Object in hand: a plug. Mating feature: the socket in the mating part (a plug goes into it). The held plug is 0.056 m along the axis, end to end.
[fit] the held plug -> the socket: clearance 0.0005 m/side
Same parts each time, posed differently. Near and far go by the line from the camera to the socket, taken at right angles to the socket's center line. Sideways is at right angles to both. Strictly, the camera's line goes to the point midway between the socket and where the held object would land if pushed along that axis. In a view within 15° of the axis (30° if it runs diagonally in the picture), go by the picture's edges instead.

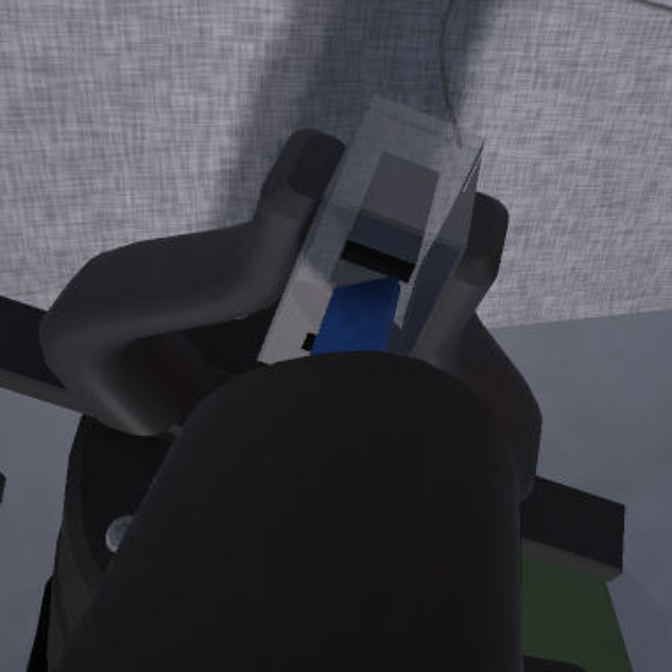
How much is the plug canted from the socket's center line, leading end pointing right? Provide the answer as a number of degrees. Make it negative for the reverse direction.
-1

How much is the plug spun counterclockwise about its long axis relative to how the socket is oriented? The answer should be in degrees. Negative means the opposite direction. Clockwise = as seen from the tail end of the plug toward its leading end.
35

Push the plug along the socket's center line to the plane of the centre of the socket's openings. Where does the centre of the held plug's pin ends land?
(388, 323)

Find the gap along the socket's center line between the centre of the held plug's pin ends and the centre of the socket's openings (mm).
2.3

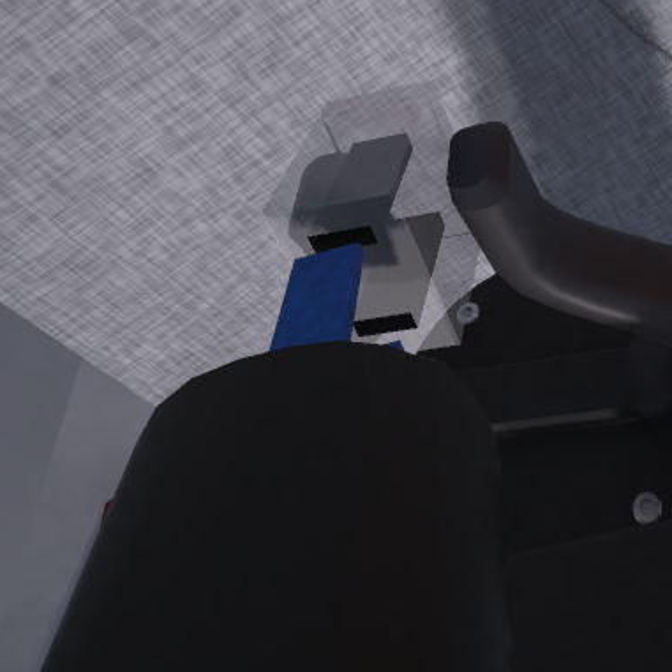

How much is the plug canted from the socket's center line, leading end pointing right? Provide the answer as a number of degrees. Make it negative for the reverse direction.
-8

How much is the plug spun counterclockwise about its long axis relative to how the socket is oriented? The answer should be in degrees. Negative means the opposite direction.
-2

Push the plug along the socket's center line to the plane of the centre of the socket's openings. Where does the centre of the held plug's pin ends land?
(372, 249)

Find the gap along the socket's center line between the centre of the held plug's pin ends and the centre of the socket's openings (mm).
7.8

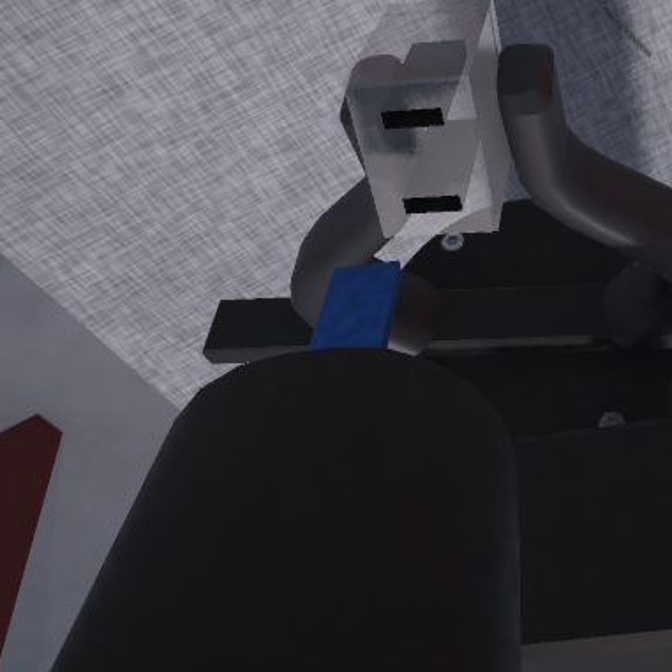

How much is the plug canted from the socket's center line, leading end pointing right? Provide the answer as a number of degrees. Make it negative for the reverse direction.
-4

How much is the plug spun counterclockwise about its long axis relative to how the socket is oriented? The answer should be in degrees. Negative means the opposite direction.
-1

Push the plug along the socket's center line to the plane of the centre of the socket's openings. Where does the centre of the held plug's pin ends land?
(422, 190)

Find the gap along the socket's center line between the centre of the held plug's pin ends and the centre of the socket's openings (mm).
20.9

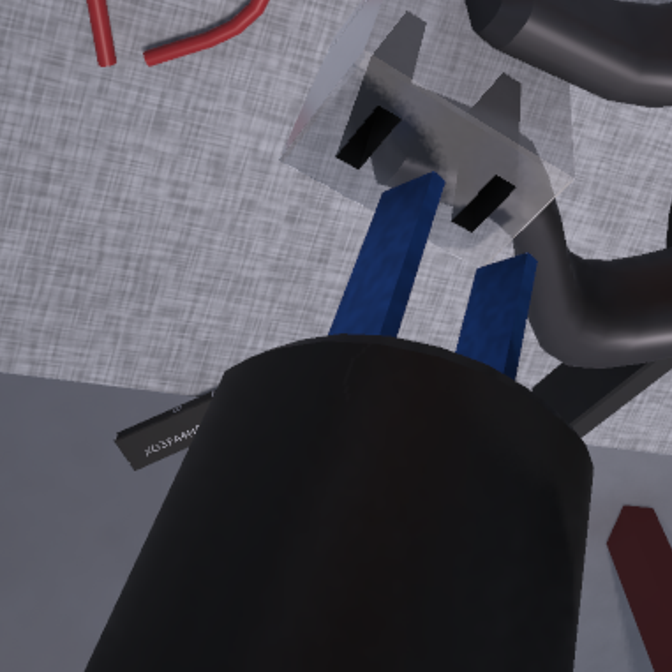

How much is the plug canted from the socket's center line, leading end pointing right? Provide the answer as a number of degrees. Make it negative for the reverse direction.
7

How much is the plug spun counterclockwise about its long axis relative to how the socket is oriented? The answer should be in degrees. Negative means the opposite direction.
-15

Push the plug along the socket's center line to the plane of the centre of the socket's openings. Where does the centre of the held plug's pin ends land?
(466, 195)

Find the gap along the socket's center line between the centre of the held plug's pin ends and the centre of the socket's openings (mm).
3.7
